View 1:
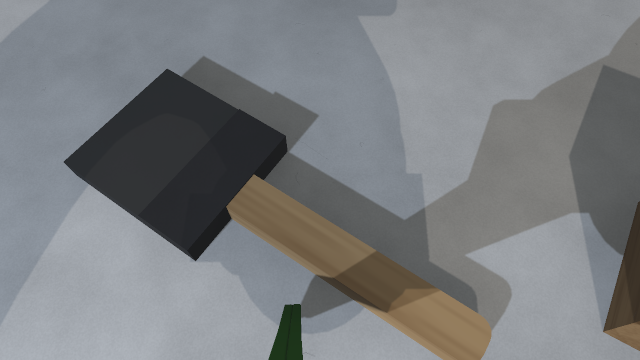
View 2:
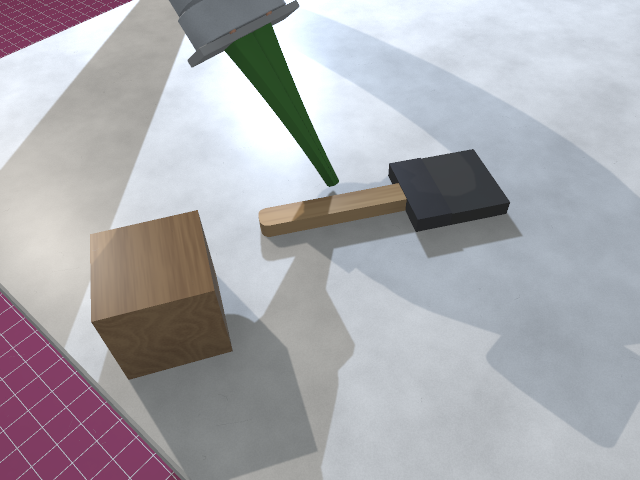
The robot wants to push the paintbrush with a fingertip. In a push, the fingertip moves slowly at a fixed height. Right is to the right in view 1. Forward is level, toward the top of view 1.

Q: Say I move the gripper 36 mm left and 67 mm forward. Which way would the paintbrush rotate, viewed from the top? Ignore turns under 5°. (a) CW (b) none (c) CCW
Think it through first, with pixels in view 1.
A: The push goes from (293, 314) to (215, 160).
In view 1, it goes mostly up.
The center of mass is at (234, 191).
The push's line passes through the center of mass.
Pushing up, through the center of mass, slides it with almost no turn.
Answer: b

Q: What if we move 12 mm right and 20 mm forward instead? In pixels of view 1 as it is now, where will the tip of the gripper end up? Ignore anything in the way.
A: (325, 262)

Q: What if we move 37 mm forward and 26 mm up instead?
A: (292, 193)
